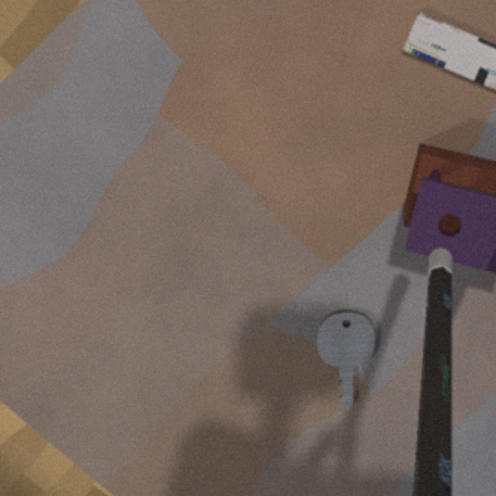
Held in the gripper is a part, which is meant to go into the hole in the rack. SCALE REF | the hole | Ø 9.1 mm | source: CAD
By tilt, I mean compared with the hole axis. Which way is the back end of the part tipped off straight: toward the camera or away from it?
The back end is tipped away from the camera.
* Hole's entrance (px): [449, 225]
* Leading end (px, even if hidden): [440, 257]
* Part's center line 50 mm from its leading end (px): [437, 337]
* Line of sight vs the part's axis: 24°
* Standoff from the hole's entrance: 39.9 mm
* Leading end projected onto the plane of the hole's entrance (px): [443, 225]
